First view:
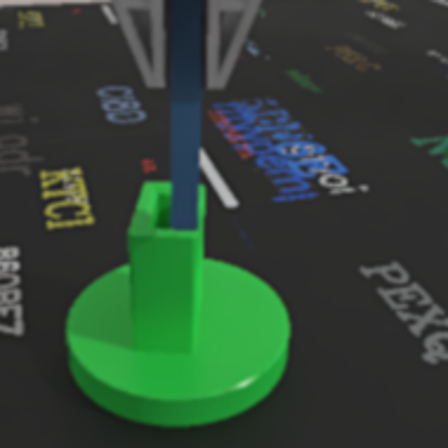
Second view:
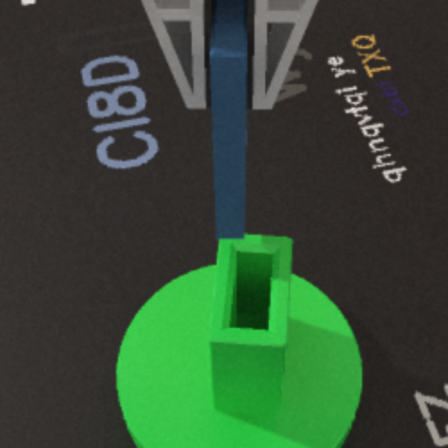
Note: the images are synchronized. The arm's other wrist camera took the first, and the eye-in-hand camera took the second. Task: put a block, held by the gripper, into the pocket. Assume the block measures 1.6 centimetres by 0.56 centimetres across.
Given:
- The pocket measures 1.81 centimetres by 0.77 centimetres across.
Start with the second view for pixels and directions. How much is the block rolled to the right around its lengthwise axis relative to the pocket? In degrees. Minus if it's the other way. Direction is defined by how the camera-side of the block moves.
4
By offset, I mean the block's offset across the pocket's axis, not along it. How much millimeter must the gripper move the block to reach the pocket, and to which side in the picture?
4 mm to the right
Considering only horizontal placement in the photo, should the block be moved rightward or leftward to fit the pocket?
It should be moved rightward.
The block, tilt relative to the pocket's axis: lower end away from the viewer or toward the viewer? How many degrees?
0°
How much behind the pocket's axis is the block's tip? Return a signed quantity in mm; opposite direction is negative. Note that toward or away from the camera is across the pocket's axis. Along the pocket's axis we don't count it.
14
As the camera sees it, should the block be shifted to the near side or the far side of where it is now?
the near side
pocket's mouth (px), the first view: [168, 207]
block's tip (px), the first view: [186, 213]
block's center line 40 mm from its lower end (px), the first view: [187, 30]
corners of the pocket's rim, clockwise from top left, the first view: [157, 188], [187, 190], [180, 227], [147, 225]
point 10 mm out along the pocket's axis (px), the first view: [168, 169]
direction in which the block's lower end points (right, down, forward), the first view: [-0.02, 0.90, 0.43]
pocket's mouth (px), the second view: [252, 285]
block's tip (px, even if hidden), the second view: [231, 209]
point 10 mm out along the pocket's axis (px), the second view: [253, 258]
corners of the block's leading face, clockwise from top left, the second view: [221, 181], [242, 181], [241, 238], [219, 238]
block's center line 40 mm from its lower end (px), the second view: [230, 62]
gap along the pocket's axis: 7 mm
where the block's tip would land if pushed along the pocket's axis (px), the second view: [231, 227]
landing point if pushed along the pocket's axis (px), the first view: [185, 238]
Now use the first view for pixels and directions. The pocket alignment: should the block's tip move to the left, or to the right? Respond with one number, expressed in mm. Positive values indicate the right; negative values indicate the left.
-4
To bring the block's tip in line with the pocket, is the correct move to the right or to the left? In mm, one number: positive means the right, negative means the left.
-4
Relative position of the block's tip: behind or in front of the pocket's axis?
in front
